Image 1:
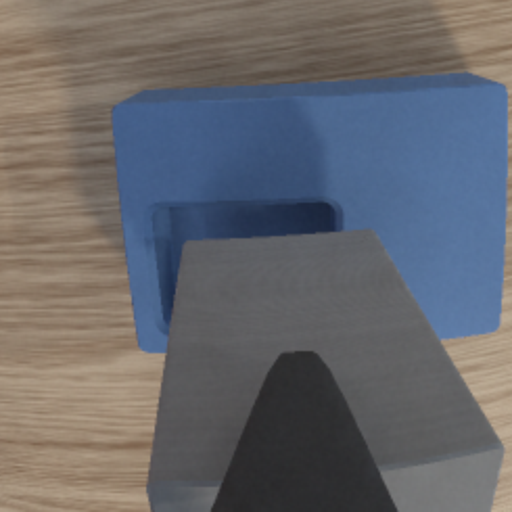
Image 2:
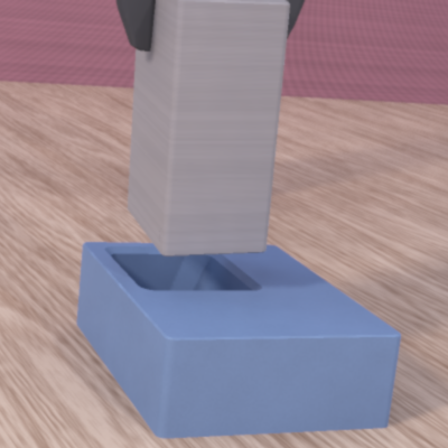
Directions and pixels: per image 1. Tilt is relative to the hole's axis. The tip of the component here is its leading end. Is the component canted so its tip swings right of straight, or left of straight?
Left

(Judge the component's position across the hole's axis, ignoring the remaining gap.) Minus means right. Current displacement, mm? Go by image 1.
-10 mm

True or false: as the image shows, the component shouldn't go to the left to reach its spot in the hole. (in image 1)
False

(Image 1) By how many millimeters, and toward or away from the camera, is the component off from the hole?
1 mm toward the camera.

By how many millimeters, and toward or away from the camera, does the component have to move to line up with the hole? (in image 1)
1 mm away from the camera.

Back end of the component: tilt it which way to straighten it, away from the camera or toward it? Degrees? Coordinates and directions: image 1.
Toward the camera, 3°

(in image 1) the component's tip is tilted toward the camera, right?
yes
